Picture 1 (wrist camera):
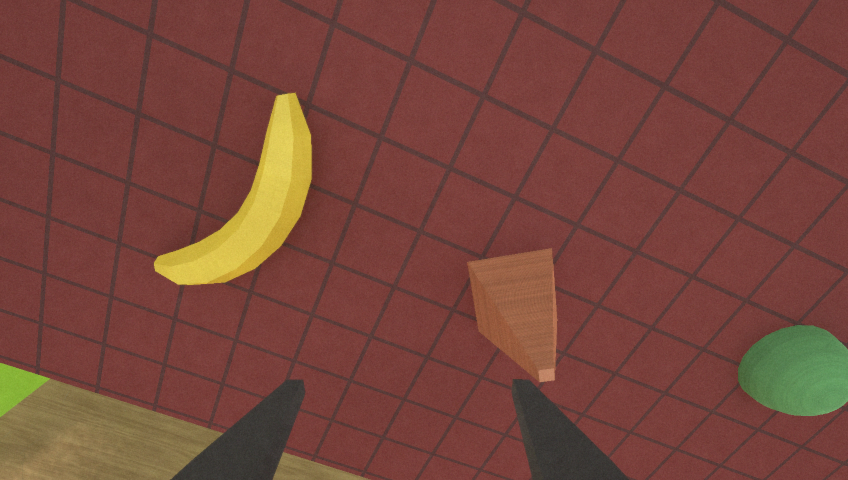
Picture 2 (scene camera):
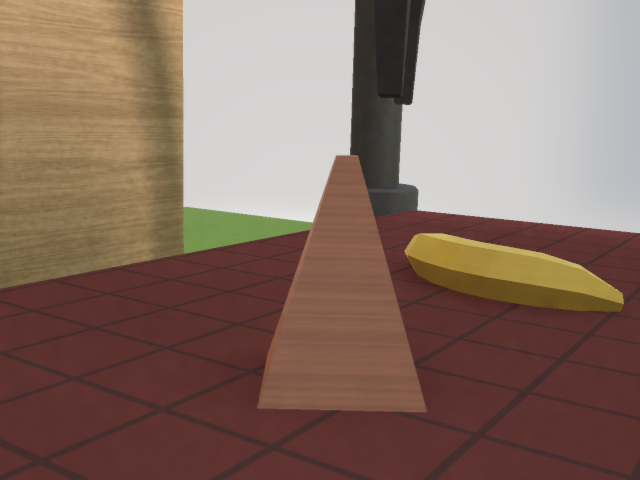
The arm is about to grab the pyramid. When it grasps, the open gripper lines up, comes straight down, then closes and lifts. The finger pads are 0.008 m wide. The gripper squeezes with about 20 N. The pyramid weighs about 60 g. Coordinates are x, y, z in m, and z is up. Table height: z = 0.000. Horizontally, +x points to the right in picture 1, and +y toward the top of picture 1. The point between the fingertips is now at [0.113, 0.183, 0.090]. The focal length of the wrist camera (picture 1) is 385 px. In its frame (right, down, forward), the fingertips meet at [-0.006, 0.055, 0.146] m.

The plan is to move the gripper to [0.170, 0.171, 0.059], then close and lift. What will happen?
It's held firmly, and lifts cleanly.
